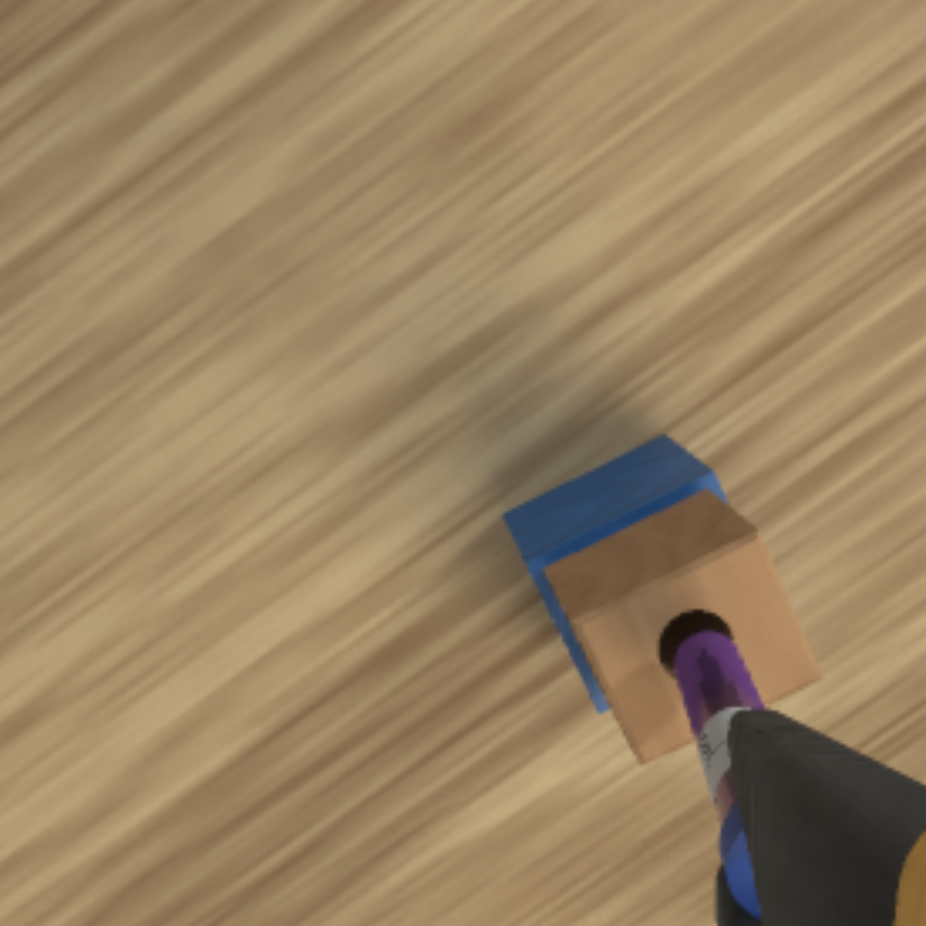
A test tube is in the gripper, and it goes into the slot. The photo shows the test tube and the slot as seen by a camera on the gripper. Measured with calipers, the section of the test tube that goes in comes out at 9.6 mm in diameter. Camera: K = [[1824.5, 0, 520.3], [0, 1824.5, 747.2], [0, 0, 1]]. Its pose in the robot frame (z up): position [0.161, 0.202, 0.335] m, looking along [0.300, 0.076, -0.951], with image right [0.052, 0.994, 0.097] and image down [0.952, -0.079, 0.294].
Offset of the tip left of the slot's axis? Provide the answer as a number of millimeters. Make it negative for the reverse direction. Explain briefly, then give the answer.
Tip at (707, 663), slot at (696, 647)
Gap along the axis ≈ 5.6 mm
Pushed straight in, it lands at (699, 653)
Its miss has a component of 3.7 px right
Scale that way ≈ 6.87 px/mm
Offset = 3.7 / 6.87 = 0.5 mm
=> -0.5
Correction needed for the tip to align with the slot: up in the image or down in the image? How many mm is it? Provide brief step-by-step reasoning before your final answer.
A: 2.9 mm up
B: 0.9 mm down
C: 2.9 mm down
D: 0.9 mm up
Tip at (707, 663), slot at (696, 647)
Gap along the axis ≈ 5.6 mm
Pushed straight in, it lands at (699, 653)
Its miss has a component of 6.2 px down in the image
Scale that way ≈ 6.76 px/mm
Offset = 6.2 / 6.76 = 0.9 mm
=> D
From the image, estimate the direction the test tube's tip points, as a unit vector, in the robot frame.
[0.02, 0.10, -0.99]
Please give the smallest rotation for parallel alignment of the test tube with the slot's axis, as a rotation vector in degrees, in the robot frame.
[-6, 1, 0]
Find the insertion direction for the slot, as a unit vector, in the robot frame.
[0.00, 0.00, -1.00]
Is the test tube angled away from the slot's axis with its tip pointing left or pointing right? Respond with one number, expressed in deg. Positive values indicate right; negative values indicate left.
+6
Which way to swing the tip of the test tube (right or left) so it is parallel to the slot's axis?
left
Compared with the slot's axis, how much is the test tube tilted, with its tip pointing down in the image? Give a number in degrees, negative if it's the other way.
+1
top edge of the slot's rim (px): (697, 609)
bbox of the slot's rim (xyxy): [657, 609, 734, 684]
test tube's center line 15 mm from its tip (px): (717, 690)
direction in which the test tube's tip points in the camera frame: [0.01, -0.29, 0.96]
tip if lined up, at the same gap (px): (703, 657)
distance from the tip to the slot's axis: 1.1 mm
